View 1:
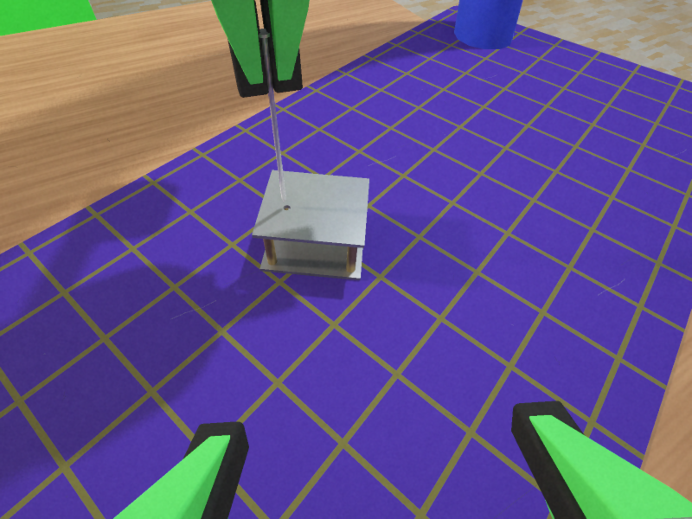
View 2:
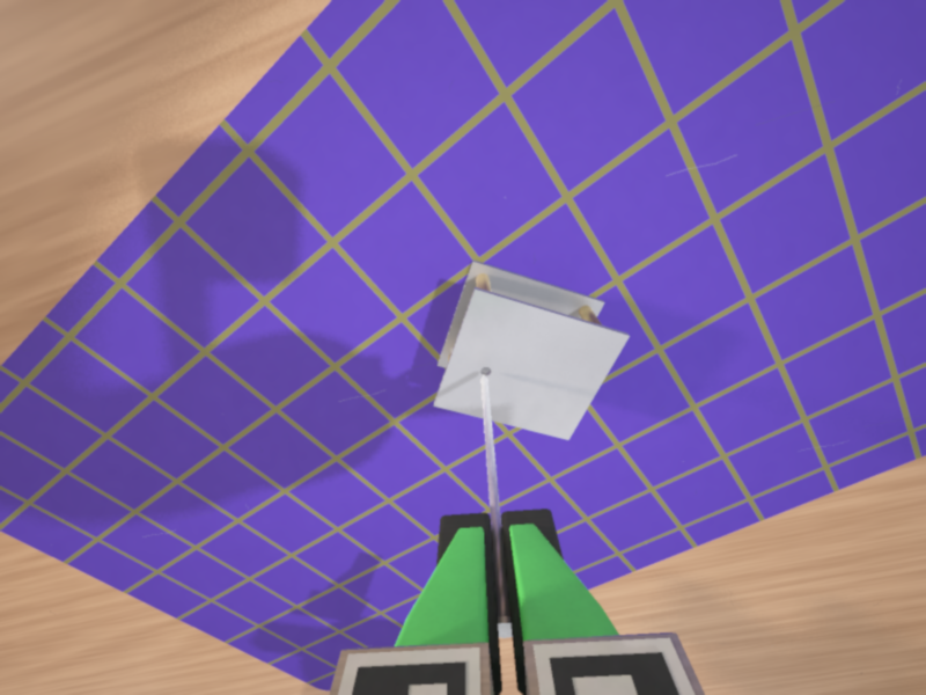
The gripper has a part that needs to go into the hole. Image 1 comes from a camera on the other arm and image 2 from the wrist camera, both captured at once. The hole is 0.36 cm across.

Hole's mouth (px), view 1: (286, 207)
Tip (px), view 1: (284, 202)
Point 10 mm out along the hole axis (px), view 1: (285, 192)
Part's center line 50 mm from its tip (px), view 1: (272, 109)
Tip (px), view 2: (483, 374)
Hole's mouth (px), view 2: (485, 371)
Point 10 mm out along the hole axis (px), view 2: (487, 388)
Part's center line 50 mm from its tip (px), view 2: (493, 495)
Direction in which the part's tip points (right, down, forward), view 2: [0.00, -0.49, 0.87]
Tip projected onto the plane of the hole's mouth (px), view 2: (483, 369)
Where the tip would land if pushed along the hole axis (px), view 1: (284, 206)

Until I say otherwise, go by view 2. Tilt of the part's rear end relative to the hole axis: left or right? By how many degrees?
0°

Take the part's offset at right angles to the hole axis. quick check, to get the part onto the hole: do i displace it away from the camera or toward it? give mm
away from the camera, 0.8 mm

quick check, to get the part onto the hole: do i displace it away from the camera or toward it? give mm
away from the camera, 0.8 mm
